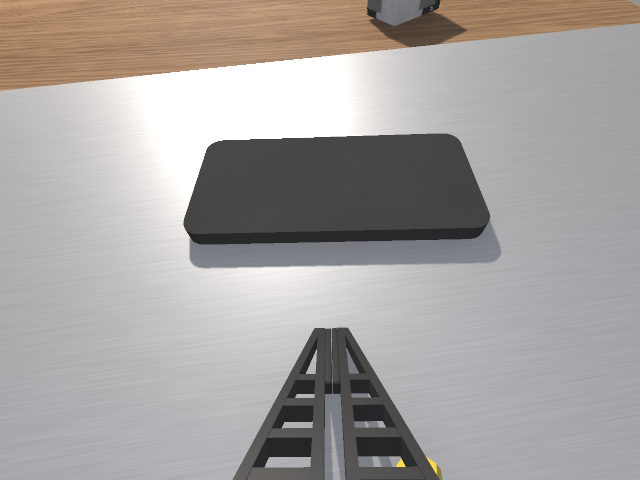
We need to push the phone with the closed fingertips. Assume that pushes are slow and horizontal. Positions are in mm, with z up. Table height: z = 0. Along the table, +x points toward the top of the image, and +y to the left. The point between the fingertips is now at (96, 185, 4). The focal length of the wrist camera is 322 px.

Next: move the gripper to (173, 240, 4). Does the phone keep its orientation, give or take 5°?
No

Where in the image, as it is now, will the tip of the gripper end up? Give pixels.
(225, 193)

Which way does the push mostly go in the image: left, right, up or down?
up

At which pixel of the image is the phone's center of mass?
(333, 184)

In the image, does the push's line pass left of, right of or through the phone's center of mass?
Left of it

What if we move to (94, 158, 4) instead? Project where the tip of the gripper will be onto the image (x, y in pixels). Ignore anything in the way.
(402, 338)

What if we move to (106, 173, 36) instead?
(366, 270)

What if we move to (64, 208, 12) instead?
(258, 426)

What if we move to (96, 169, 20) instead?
(375, 316)
